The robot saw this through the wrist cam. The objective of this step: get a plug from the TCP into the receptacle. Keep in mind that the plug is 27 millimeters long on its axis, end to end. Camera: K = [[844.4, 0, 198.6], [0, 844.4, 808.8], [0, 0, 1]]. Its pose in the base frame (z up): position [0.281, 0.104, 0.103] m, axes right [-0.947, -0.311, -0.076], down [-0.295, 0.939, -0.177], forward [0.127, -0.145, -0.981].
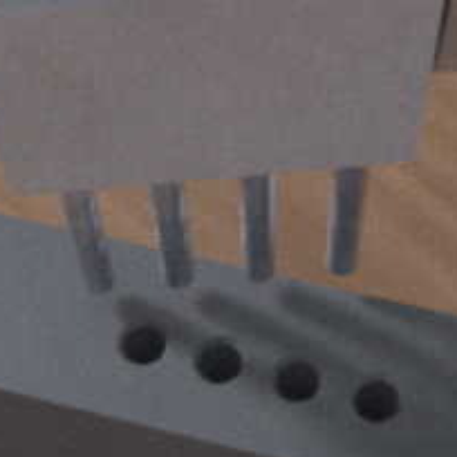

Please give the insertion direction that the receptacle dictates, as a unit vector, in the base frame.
[0.00, 0.00, -1.00]

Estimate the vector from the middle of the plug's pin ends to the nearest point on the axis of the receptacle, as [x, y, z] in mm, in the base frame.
[-6.6, 8.0, 0.0]

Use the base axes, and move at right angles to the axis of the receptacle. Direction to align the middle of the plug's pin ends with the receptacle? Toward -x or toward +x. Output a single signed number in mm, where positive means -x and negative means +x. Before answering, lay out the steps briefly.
Move to the right ≈ 3.5 mm, along [-0.94, -0.34, 0.00]
Move away from the viewer ≈ -9.7 mm, along [0.34, -0.94, 0.00]
x: 3.5 × -0.94 + -9.7 × 0.34 = -6.6 mm
Answer: 6.6

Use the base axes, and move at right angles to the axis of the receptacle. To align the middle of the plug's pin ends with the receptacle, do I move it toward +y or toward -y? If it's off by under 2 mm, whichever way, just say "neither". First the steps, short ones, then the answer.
Move to the right ≈ 3.5 mm, along [-0.94, -0.34, 0.00]
Move away from the viewer ≈ -9.7 mm, along [0.34, -0.94, 0.00]
y: 3.5 × -0.34 + -9.7 × -0.94 = 7.9 mm
Answer: +y

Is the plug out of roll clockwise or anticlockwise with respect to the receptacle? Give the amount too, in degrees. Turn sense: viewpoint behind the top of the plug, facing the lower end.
Anticlockwise, 19°

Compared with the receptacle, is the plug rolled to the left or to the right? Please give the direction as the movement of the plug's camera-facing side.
Right

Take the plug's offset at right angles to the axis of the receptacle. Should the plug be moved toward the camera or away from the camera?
toward the camera

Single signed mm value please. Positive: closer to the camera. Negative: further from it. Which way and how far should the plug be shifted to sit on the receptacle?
9.7
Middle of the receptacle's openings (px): (258,369)
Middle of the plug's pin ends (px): (219,271)
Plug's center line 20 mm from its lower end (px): (202,55)
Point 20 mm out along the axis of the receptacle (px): (256,186)
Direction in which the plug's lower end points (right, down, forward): [0.09, 0.19, 0.98]
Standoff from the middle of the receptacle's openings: 1.9 mm
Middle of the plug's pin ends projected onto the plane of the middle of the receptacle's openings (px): (220,286)
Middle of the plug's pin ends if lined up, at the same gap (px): (258,356)
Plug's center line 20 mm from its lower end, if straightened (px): (205,58)
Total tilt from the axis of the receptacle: 1°
